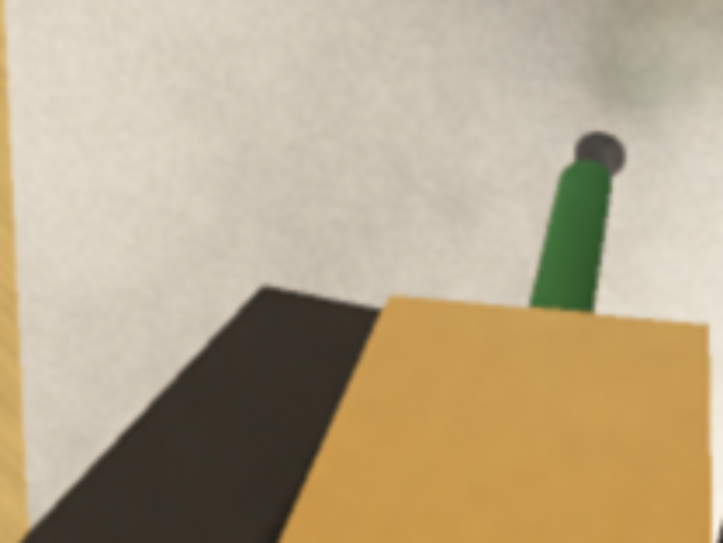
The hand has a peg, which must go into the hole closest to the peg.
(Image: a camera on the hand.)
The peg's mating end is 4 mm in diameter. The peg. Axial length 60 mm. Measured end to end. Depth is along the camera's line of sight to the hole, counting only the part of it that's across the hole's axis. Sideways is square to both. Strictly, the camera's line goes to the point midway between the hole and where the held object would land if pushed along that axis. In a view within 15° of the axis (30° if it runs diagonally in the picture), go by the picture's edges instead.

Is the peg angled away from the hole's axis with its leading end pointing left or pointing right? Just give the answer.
Left
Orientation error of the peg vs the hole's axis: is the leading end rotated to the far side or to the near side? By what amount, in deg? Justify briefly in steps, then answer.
Leading end at [585, 184]
30 mm back along its center line: [541, 414]
If it were straight, that would be at [473, 444]
The difference has a component of 47.6 px to the near side
At about 15.12 px/mm, that's 47.6 / 15.12 = 3.1 mm
Its tail end leans asin(3.1 / 30) = 6° that way, so its leading end points to the far side
So: Far side, 6°
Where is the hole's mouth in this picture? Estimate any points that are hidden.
[600, 155]
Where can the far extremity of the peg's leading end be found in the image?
[575, 207]
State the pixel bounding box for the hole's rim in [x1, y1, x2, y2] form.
[573, 131, 626, 179]
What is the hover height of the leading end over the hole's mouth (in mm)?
7.1 mm
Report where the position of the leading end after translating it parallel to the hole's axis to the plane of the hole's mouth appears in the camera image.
[603, 143]
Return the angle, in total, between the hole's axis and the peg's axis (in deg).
8°
